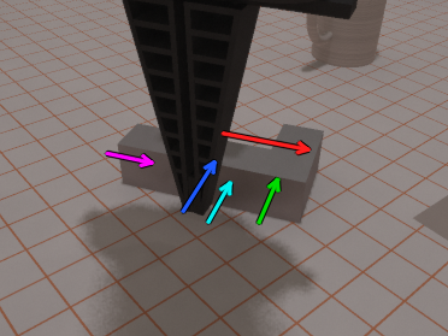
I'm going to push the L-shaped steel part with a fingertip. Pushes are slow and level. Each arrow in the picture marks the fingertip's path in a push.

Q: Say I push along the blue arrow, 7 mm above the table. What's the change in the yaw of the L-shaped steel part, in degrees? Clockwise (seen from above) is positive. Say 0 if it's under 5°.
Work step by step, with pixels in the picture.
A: The push goes from [183, 211] to [214, 162].
In the picture, it goes mostly up.
The center of mass is at [233, 168]. Projected to the push's height, it's at [233, 179].
The push's line passes left of the center of mass.
Pushing up, left of the center of mass, turns it clockwise.
Answer: 30
